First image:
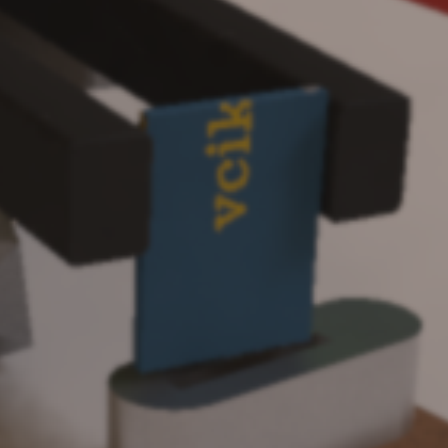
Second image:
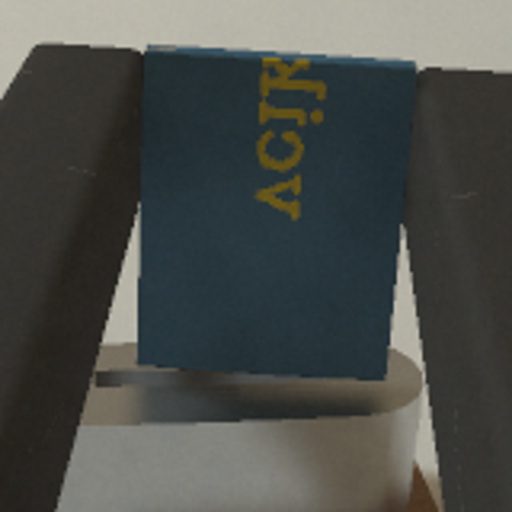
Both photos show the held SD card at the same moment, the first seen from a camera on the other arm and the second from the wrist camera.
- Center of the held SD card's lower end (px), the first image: [222, 354]
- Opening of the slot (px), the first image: [251, 360]
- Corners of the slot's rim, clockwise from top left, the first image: [165, 381], [316, 332], [333, 340], [181, 389]
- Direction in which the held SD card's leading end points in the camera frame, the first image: [-0.04, 0.85, 0.52]
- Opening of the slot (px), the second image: [222, 375]
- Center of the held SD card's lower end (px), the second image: [261, 370]
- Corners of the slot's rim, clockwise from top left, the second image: [93, 370], [343, 363], [350, 378], [95, 386]
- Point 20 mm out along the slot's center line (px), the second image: [231, 188]
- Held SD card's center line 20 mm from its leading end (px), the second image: [273, 180]
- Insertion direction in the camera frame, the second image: [-0.06, 0.95, 0.31]
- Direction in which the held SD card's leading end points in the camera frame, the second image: [-0.06, 0.95, 0.31]
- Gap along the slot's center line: 1 mm
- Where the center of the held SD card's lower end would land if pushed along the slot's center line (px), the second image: [260, 381]
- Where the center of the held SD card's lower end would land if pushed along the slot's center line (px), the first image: [222, 363]
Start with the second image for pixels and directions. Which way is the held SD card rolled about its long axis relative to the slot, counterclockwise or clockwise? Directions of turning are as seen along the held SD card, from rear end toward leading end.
Clockwise
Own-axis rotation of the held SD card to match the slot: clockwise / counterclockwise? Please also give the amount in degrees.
11° counterclockwise
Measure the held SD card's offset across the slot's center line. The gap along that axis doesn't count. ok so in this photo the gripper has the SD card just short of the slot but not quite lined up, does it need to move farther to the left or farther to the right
farther to the left
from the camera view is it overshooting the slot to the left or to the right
to the right
